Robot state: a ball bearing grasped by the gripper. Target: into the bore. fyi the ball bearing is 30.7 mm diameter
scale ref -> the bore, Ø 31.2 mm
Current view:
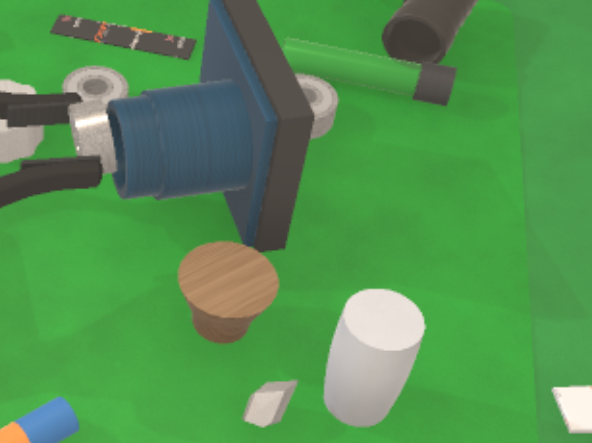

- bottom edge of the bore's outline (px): (121,188)
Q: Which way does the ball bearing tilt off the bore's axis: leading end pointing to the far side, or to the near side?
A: near side
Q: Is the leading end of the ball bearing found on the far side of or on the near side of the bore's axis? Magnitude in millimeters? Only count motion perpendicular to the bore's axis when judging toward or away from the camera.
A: Hard to tell from this view: somewhere between 8.0 mm to the near side and 10.0 mm to the far side. I'd look again from closer, or from another side.
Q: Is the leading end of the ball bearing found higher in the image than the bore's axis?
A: yes
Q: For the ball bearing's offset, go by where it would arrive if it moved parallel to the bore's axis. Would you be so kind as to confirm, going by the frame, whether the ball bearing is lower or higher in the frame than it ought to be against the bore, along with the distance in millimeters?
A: Higher, 6.5 mm
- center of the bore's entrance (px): (116,149)
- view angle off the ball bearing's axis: 84 degrees
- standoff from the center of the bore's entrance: 1.9 mm
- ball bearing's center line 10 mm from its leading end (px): (83,140)
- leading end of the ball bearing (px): (107,135)
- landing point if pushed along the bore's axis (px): (112,134)
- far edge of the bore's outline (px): (109,150)
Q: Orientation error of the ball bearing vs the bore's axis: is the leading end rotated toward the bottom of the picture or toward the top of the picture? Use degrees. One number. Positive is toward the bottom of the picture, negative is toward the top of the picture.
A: -5
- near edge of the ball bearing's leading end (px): (111,134)
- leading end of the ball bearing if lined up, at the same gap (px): (111,150)
